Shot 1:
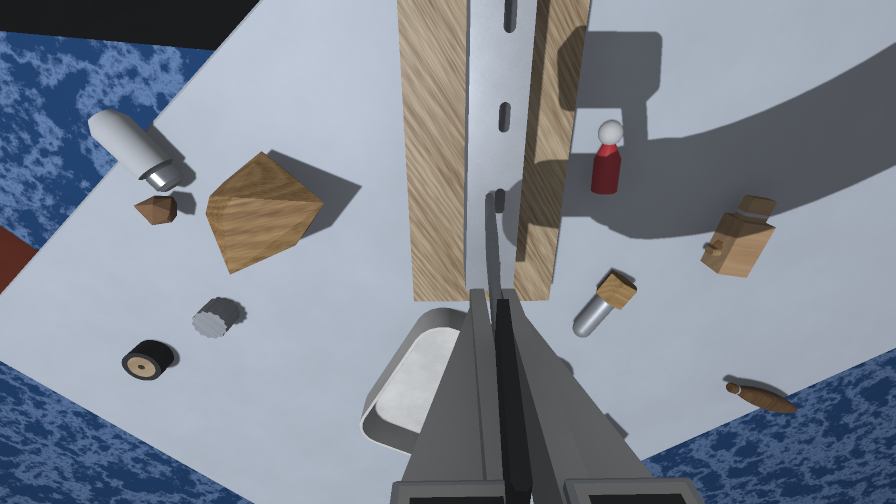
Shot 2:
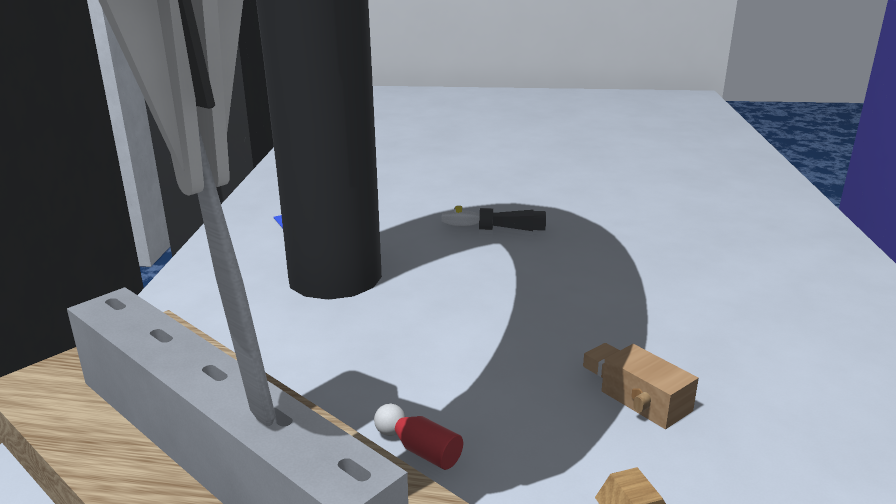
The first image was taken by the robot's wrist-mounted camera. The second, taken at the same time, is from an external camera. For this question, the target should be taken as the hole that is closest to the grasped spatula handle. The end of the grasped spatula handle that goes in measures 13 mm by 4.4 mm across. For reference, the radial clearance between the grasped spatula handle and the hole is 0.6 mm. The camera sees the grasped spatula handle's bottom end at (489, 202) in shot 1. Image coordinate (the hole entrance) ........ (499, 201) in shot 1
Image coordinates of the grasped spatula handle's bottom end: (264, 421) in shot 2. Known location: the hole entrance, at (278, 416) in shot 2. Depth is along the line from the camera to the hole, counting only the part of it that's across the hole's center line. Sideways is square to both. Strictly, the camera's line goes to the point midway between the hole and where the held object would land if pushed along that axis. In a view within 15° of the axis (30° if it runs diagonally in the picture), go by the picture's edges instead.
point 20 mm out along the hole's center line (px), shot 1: (504, 214)
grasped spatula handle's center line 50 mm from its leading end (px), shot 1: (491, 237)
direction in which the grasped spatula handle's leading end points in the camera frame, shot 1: [0.07, -0.39, 0.92]
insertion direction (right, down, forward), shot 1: [-0.01, -0.43, 0.90]
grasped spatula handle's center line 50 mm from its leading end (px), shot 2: (235, 305)
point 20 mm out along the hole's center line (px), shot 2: (272, 372)
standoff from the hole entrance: 2 mm
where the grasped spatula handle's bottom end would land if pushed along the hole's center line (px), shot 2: (265, 424)
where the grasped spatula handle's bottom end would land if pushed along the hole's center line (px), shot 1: (488, 201)
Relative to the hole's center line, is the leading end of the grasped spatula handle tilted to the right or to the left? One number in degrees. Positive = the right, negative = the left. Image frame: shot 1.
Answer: 4
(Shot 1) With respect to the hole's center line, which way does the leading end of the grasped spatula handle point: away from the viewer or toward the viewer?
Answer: away
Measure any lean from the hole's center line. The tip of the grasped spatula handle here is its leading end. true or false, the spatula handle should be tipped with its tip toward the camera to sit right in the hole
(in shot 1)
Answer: true
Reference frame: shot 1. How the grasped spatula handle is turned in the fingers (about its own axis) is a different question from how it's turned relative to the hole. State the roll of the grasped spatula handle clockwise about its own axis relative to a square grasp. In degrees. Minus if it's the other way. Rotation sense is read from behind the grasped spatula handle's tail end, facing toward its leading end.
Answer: 0
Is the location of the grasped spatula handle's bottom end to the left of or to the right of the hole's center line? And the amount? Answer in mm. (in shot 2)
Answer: left, 5 mm
